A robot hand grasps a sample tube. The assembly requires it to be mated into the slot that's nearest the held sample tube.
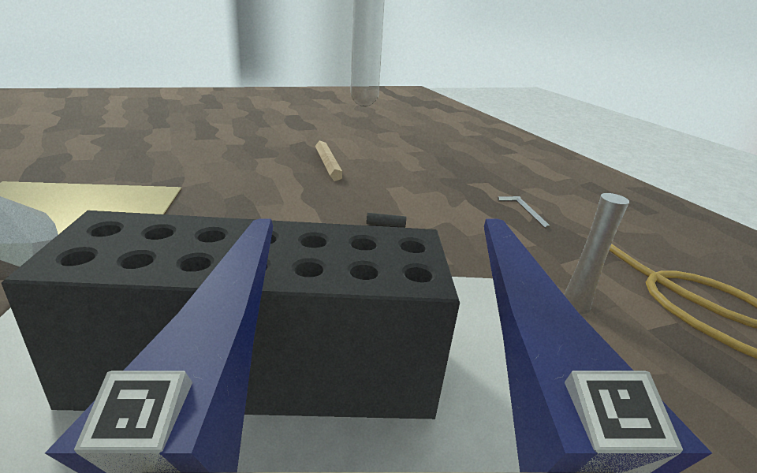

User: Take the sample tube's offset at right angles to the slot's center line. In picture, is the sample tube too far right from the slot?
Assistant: No
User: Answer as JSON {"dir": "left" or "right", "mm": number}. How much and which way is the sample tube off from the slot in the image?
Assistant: {"dir": "left", "mm": 4}
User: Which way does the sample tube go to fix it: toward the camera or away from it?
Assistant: Toward the camera, 2 mm.
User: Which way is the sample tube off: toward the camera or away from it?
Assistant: Away from the camera, 2 mm.
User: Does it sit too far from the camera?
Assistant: Yes.
